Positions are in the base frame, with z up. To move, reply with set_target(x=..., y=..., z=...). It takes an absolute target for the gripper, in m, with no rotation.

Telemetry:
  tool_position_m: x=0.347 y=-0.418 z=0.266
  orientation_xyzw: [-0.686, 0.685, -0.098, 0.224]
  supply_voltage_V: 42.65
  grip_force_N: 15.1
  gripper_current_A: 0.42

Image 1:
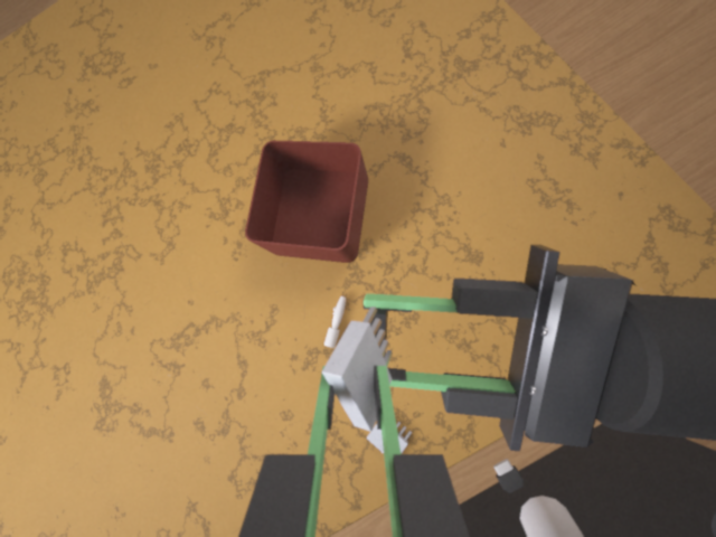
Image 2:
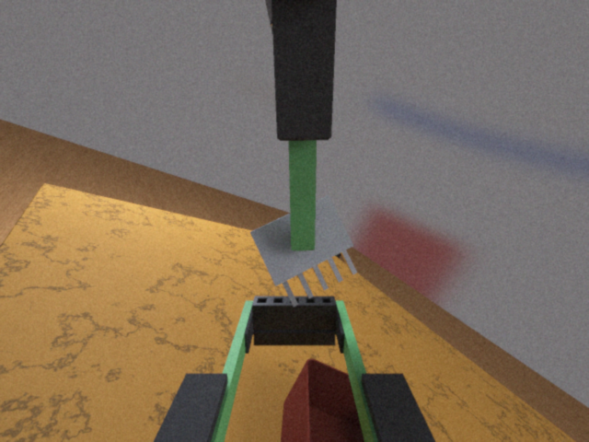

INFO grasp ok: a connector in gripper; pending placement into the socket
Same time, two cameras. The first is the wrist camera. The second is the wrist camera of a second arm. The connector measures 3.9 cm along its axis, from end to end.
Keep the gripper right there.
set_target(x=0.347, y=-0.418, z=0.266)

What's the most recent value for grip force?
15.1 N
